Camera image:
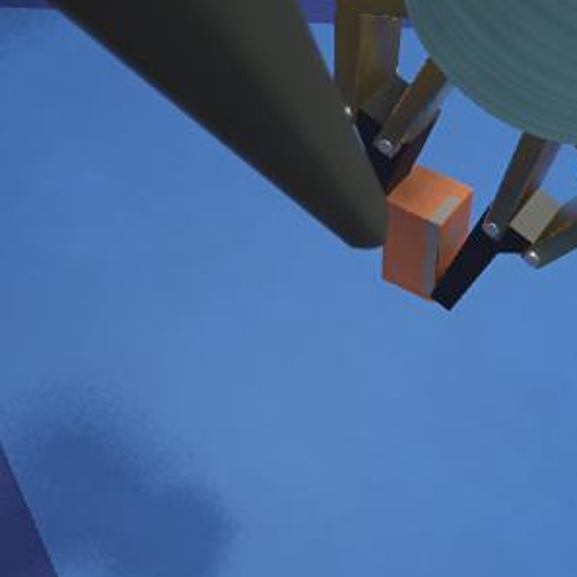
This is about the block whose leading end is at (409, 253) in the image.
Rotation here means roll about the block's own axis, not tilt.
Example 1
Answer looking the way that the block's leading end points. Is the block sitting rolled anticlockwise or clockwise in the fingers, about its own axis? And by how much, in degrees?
19 degrees clockwise
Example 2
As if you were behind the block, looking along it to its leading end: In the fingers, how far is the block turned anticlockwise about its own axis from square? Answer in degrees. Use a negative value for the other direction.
-19
